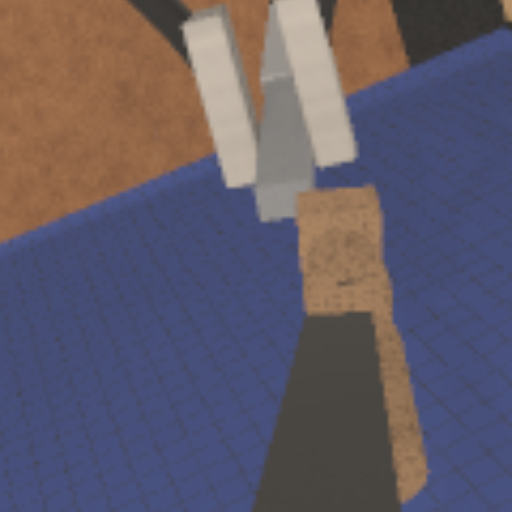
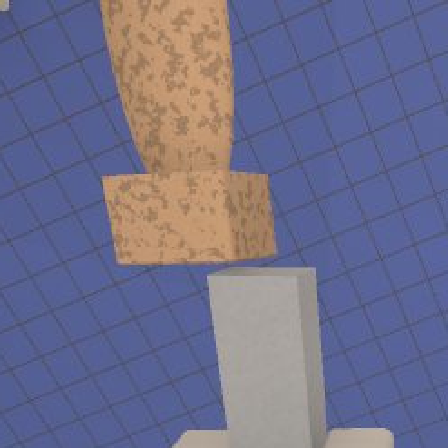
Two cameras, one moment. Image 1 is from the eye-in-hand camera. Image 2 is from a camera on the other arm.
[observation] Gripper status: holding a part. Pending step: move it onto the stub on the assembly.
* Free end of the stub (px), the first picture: [284, 200]
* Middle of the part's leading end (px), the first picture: [337, 216]
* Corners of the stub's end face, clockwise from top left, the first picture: [253, 187], [307, 179], [314, 214], [260, 221]
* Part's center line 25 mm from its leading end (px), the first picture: [346, 288]
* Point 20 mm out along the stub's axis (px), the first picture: [281, 251]
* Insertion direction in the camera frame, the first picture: [0.02, -0.30, 0.95]
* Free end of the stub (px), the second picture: [263, 271]
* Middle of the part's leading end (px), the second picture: [201, 260]
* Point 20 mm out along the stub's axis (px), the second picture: [242, 72]
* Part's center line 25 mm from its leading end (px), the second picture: [165, 22]
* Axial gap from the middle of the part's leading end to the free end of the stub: 0.6 mm
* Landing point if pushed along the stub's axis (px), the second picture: [202, 265]
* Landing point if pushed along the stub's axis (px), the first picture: [337, 215]

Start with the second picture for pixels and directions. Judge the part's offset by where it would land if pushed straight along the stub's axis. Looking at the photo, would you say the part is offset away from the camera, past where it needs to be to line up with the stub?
Yes

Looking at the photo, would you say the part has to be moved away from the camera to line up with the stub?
No

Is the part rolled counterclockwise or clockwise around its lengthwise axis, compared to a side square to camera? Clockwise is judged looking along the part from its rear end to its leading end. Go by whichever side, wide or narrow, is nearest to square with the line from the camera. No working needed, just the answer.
Clockwise

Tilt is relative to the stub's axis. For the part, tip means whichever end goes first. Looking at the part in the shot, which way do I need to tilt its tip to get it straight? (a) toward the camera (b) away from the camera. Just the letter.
b

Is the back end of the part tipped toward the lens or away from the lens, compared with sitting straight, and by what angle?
Away from the lens, 3°

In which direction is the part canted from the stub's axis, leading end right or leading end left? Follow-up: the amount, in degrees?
Right, 1°

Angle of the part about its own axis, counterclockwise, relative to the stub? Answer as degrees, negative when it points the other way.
-6
